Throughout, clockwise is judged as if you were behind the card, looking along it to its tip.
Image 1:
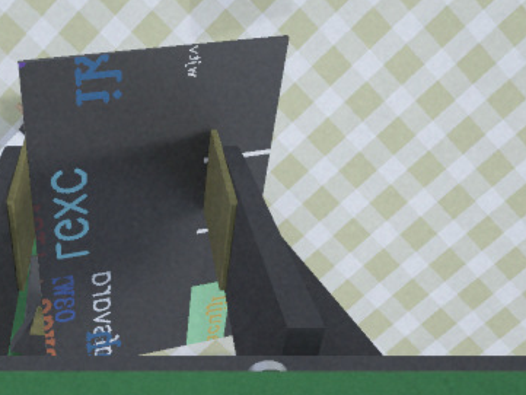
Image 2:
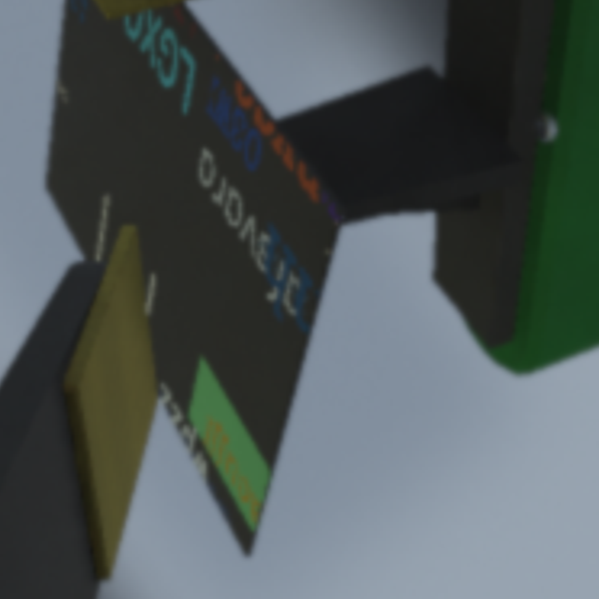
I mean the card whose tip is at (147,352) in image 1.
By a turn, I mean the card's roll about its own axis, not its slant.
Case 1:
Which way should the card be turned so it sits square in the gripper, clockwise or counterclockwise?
Clockwise
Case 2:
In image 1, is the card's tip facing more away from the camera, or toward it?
Away
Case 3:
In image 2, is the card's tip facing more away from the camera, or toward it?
Toward
